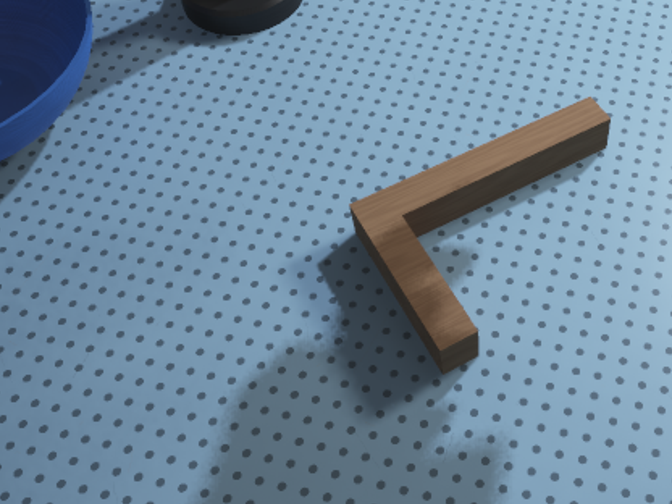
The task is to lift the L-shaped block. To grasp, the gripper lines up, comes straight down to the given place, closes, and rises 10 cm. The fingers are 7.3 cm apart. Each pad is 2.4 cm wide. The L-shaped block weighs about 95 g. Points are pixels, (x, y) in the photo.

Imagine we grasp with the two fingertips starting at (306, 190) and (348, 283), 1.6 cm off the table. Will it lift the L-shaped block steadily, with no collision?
No
